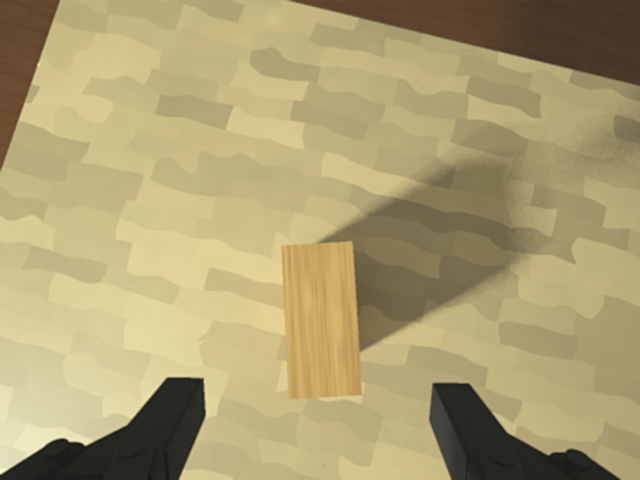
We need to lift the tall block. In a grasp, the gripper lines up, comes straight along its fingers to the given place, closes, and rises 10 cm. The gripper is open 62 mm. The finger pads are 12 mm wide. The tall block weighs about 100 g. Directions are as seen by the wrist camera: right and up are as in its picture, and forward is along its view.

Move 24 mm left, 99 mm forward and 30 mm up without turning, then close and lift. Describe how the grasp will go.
A finger hits the tall block on the way in.

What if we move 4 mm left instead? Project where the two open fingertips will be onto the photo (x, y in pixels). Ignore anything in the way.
[189, 396] and [414, 401]
